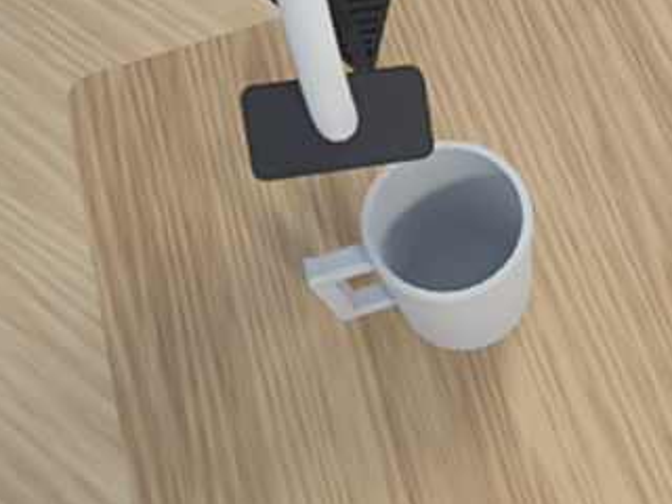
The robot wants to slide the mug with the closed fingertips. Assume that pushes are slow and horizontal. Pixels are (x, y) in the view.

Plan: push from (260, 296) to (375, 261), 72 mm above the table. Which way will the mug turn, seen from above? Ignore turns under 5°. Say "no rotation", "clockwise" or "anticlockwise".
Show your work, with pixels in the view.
In the view, it goes mostly right.
The center of mass is at (444, 262). Projected to the push's height, it's at (438, 243).
The push's line passes through the center of mass.
Pushing right, through the center of mass, slides it with almost no turn.
Answer: no rotation
